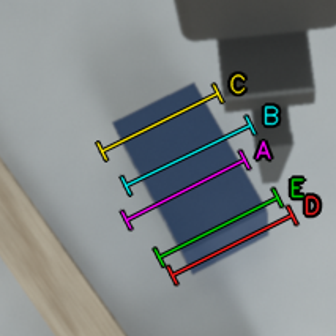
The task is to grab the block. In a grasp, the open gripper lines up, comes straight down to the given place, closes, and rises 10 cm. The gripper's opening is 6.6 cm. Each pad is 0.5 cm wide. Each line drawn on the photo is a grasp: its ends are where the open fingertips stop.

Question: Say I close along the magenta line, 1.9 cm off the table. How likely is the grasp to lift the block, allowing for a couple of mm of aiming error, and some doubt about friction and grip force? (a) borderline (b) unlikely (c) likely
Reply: c
